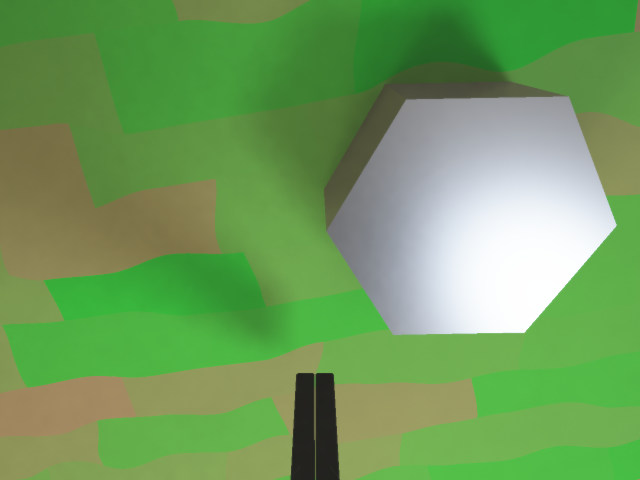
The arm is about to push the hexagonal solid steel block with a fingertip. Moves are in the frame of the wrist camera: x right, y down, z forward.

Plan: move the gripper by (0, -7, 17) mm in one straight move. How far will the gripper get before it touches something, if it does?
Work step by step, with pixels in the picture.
Path of the gripper's tip: (315, 399) to (314, 359)
Height above the table: 25 mm to 6 mm
Nothing is in the way.
Answer: All the way
